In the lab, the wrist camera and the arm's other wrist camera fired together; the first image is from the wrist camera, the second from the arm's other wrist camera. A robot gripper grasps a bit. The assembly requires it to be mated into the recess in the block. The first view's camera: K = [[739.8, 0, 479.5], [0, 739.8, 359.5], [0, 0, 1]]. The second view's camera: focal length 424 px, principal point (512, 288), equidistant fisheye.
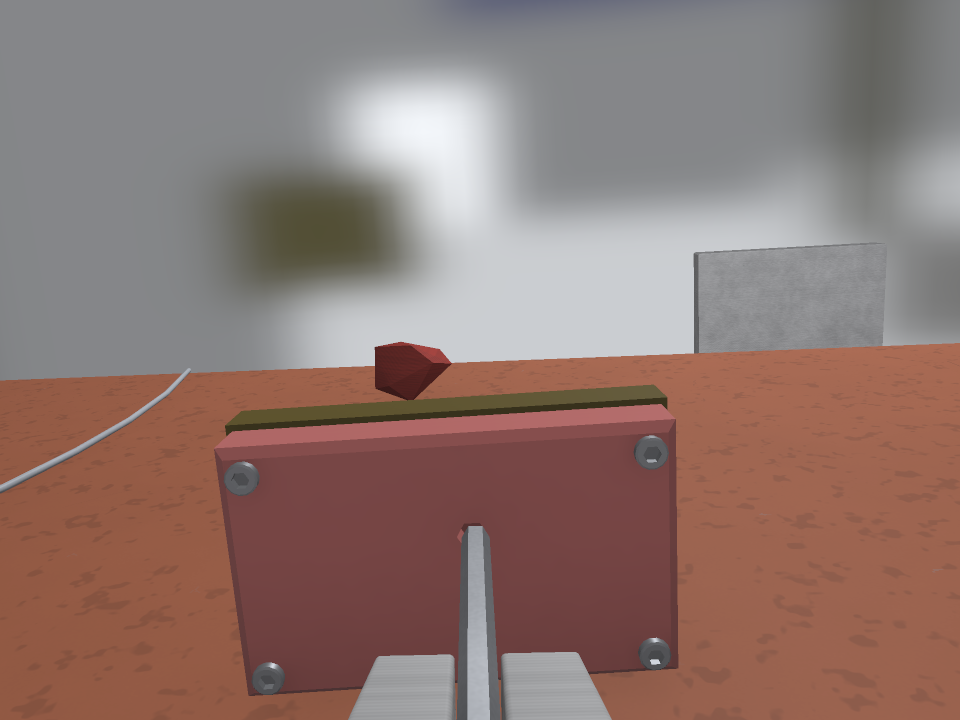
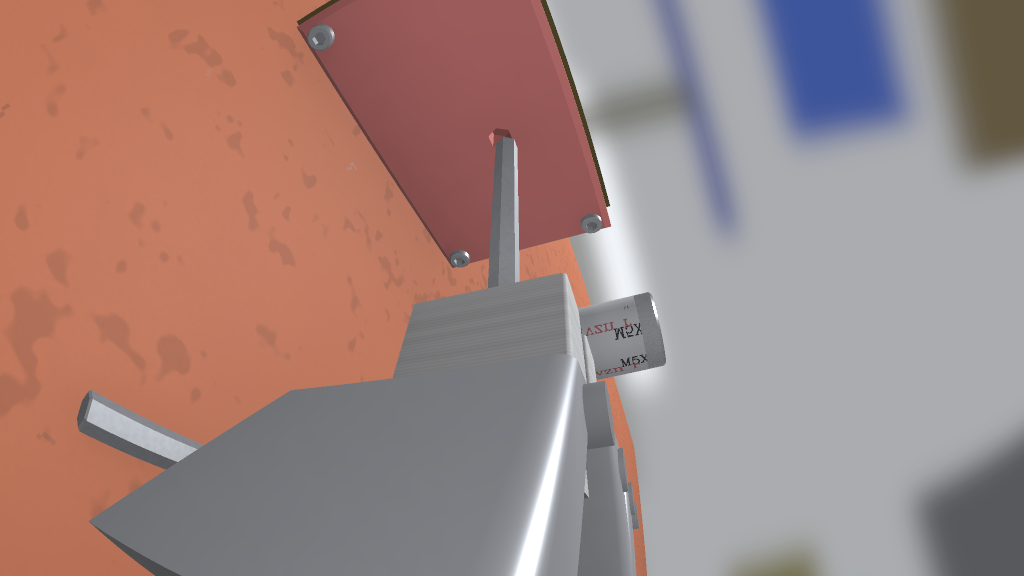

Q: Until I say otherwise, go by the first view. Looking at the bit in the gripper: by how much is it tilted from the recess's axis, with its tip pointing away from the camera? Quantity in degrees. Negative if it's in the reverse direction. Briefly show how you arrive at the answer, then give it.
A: If it were straight, the bit would be seen about 25° from end-on
It's seen about 25° from end-on
Its tail end leans 25 - 25 = 0°
Answer: 0
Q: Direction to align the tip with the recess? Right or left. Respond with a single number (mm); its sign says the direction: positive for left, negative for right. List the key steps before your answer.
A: Tip at (475, 536), recess at (472, 536)
Gap along the axis ≈ 3.4 mm
Pushed straight in, it lands at (475, 529)
Its miss has a component of 2.8 px right
Scale that way ≈ 5.14 px/mm
Offset = 2.8 / 5.14 = 0.5 mm
Answer: 0.5
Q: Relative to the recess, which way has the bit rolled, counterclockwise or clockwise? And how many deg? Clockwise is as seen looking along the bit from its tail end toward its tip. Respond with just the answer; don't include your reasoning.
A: Clockwise, 3 degrees
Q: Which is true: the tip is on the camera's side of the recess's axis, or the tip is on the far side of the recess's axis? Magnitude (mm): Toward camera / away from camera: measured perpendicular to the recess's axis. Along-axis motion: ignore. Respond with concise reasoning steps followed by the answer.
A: The first view: tip at (475, 536), recess at (472, 536)
The second view: tip at (506, 145), recess at (500, 138)
Let g be the gap along the axis, d the offset away from the first view's camera, and s the offset to the right in the first view
s ≈ 0.6 mm
In the first view it looks 0.1 mm out along the axis: 0.42 g + 0.91 d = 0.1
In the second view it looks 1.5 mm across the axis (right is positive): -0.94 d + 0.35 s = 1.5
Solving: g = 3.2 mm, d = -1.4 mm
Answer: Camera's side, 1.4 mm
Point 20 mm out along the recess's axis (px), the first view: (473, 587)
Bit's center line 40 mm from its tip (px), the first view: (477, 663)
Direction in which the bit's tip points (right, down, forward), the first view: [-0.01, -0.20, 0.98]
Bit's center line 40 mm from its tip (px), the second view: (504, 260)
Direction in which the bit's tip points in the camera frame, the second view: [0.00, -0.75, 0.66]
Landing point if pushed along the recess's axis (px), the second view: (506, 138)
